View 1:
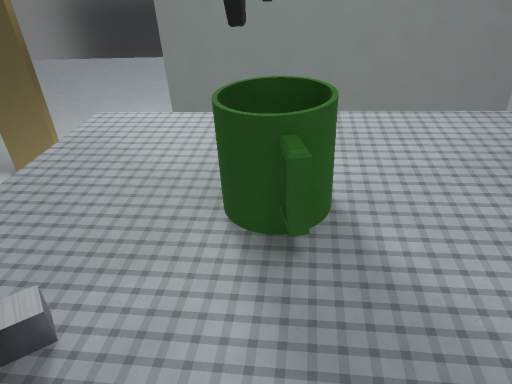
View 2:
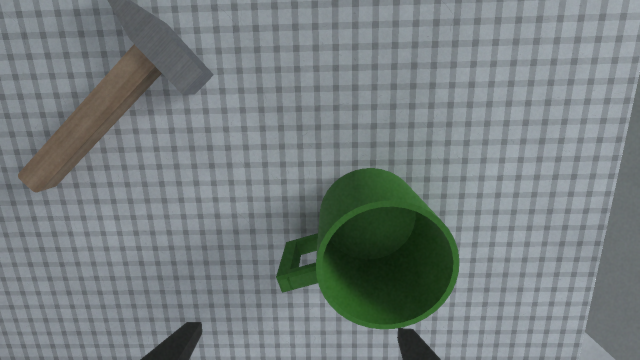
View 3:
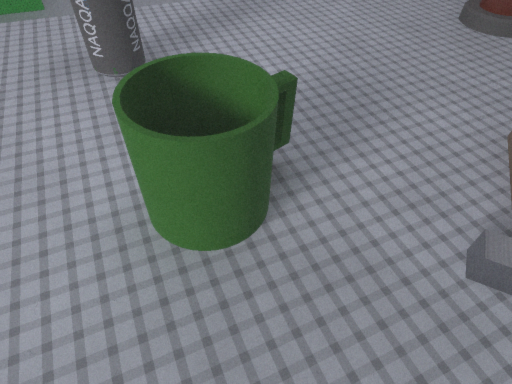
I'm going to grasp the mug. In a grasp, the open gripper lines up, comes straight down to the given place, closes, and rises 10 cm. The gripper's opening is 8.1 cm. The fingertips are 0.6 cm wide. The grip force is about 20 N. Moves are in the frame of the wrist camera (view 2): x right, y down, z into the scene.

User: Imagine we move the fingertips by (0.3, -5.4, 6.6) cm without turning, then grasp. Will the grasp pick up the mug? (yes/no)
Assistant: no

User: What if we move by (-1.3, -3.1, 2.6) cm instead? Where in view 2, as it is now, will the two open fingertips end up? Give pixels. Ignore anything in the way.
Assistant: (196, 241) and (358, 245)

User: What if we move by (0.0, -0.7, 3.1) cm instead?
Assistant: (224, 286) and (382, 290)

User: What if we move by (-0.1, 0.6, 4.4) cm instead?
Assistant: (229, 301) and (375, 305)

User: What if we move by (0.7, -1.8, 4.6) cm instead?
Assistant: (246, 257) and (390, 260)
